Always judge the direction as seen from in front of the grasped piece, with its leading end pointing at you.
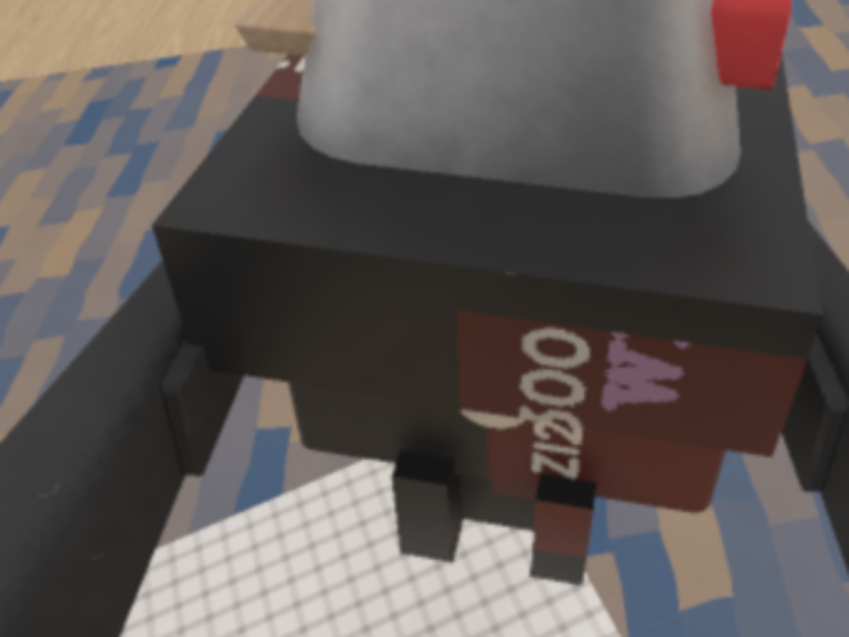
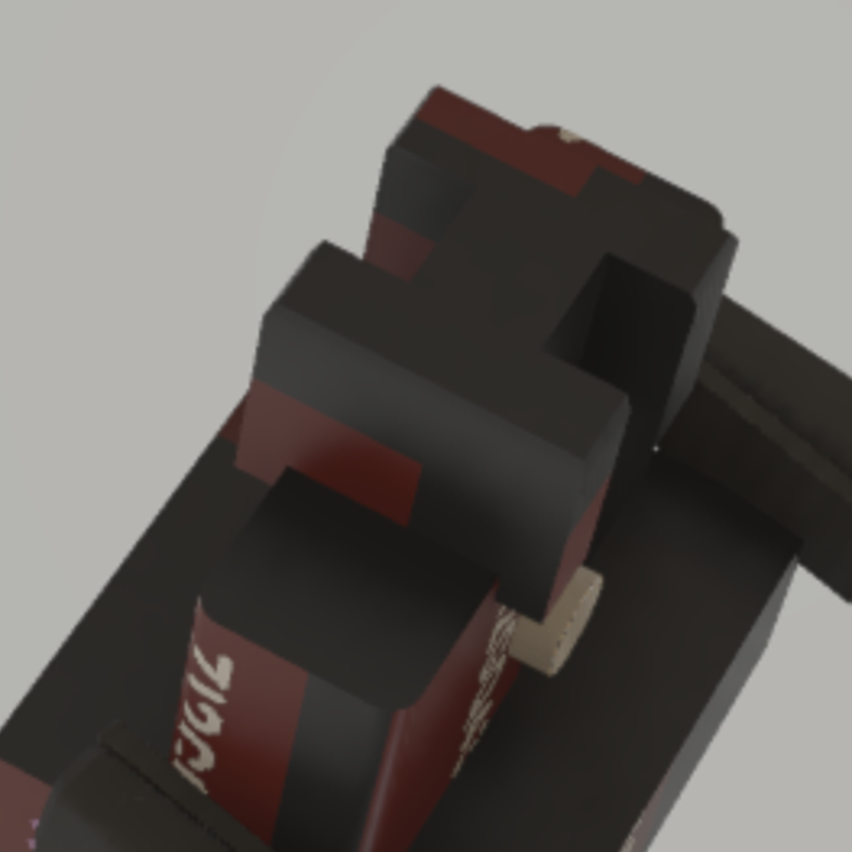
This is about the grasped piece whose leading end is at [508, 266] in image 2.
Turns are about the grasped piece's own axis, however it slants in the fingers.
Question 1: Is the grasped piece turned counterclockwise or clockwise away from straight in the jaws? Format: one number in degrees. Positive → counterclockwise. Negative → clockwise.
9

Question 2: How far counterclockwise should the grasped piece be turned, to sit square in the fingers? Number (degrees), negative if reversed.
-9
